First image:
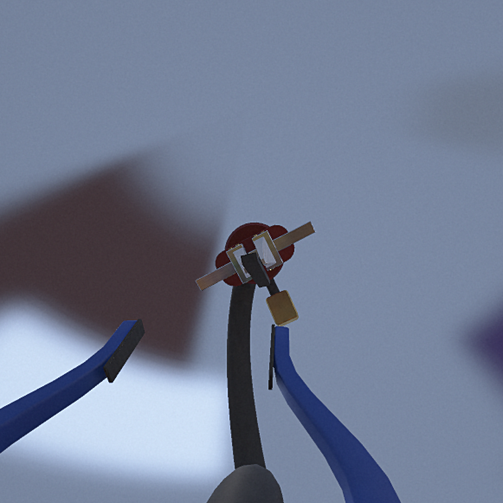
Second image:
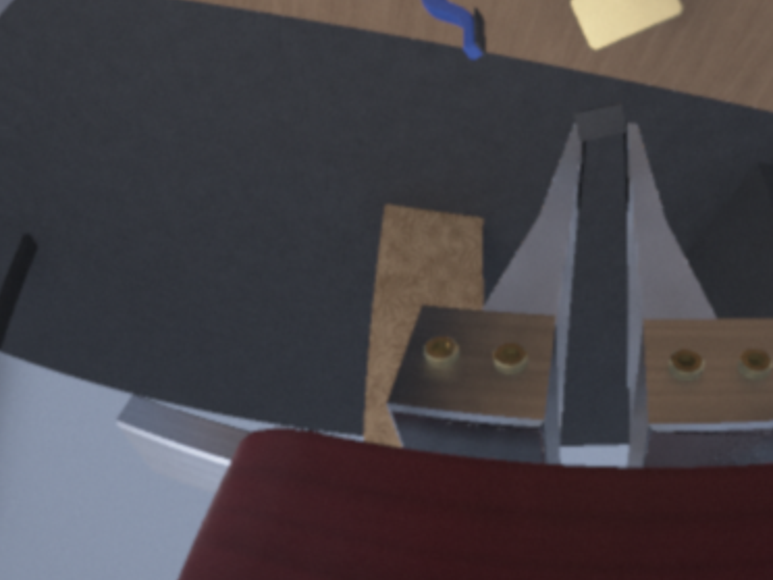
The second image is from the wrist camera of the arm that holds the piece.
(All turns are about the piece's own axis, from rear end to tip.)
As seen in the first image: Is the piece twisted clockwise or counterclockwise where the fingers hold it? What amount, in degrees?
14 degrees clockwise
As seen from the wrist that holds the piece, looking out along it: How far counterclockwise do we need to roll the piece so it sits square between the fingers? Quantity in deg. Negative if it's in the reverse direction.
-14
